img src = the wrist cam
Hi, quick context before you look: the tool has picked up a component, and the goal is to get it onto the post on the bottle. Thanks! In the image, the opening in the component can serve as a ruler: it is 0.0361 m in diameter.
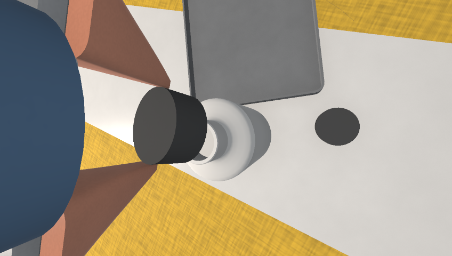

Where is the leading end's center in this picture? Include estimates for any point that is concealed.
(183, 128)
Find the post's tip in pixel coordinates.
(197, 142)
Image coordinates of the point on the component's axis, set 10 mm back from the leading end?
(168, 127)
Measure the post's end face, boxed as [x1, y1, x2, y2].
[179, 120, 217, 164]
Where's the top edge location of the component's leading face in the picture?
(184, 96)
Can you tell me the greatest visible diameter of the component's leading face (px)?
67
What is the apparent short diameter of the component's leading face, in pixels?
43
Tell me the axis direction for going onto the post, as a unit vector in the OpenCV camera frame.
[0.38, 0.00, 0.93]
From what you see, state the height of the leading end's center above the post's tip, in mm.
30
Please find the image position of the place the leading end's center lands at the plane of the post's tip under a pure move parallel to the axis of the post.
(207, 128)
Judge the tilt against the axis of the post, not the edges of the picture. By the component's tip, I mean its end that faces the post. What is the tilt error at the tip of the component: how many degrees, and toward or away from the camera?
15° toward the camera
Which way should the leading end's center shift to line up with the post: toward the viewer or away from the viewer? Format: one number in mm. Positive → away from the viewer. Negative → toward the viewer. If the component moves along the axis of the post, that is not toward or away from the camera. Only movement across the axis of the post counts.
10
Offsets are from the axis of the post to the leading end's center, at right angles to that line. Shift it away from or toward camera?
Away
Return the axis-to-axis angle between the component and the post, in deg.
17
